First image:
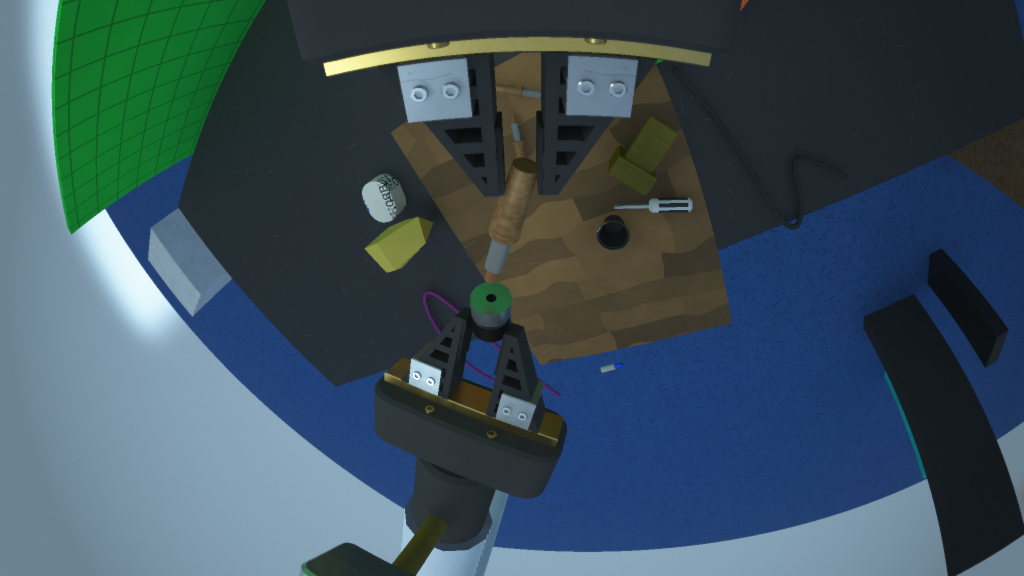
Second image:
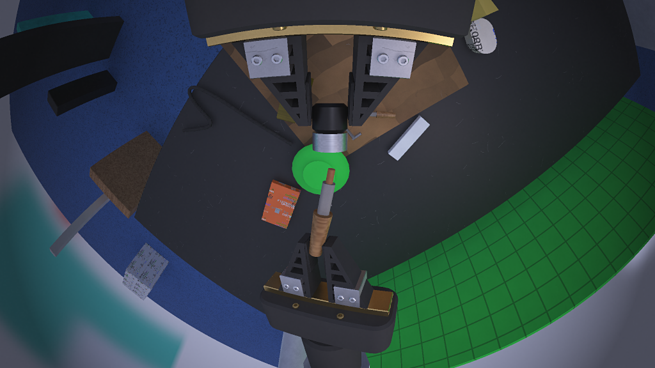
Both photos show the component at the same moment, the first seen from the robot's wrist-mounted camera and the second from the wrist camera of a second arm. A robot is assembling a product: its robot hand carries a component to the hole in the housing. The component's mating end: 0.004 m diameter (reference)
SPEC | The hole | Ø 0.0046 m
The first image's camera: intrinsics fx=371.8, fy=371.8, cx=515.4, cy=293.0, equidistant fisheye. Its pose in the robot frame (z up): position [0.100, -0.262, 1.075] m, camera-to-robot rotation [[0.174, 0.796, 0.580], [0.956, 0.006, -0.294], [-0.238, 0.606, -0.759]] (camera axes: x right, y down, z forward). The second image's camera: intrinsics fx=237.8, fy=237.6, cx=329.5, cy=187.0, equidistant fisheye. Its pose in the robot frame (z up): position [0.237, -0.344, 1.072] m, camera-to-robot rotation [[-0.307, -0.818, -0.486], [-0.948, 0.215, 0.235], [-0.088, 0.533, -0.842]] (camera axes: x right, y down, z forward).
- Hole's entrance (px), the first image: (491, 298)
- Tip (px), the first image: (489, 280)
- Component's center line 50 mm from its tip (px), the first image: (520, 183)
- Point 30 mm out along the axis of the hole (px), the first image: (491, 248)
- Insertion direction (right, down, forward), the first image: [-0.06, 0.62, 0.78]
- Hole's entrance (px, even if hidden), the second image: (329, 149)
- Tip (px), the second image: (331, 169)
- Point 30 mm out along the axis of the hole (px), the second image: (329, 201)
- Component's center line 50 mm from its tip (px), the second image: (317, 243)
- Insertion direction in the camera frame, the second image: [0.00, -0.94, -0.35]
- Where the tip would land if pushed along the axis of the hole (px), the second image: (331, 148)
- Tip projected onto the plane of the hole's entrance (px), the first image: (489, 296)
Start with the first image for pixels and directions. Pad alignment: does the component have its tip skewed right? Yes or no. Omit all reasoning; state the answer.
No
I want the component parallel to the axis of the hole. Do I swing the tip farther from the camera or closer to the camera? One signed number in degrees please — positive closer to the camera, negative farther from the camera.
2
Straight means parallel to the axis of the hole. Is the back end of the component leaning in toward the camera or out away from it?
toward
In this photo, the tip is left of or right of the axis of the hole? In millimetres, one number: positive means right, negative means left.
-1
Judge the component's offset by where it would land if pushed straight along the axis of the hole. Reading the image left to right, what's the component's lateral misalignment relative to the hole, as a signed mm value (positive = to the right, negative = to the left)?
-1 mm
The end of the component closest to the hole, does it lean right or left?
It leans left.
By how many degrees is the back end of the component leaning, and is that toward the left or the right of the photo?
10°, toward the right.
